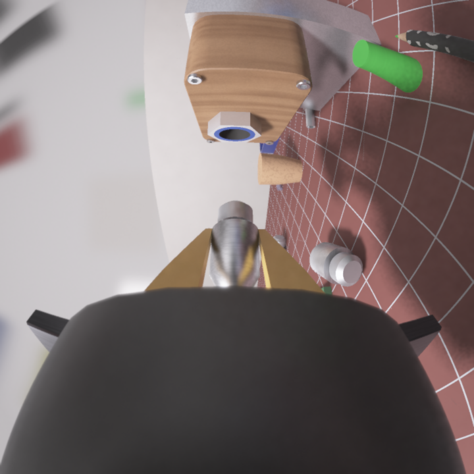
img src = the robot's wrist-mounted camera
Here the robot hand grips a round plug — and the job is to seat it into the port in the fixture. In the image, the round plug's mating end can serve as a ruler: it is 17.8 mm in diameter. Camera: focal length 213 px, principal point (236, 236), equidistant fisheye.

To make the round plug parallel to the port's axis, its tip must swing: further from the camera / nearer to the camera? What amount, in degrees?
nearer, 33°
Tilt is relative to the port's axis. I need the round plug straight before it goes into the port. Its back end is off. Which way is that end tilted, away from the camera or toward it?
Toward the camera.
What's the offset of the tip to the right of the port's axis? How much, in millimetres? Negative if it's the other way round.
1
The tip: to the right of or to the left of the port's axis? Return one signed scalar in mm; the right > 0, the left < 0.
1
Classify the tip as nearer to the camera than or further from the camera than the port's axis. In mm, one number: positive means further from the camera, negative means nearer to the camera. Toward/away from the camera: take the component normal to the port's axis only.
-10
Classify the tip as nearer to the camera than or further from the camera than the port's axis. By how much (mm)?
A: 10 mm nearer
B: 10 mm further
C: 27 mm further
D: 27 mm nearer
A
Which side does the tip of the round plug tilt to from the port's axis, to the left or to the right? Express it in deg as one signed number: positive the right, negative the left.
0
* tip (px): (235, 207)
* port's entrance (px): (234, 134)
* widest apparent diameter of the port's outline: 31 px
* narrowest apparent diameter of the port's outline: 11 px
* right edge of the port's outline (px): (250, 135)
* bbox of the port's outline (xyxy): [218, 128, 250, 139]
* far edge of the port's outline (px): (234, 139)
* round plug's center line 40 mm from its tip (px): (234, 283)
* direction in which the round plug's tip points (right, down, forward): [0.01, -0.89, 0.46]
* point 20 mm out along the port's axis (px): (234, 166)
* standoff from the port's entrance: 44 mm
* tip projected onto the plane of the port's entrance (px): (236, 128)
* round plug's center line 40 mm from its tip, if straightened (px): (234, 281)
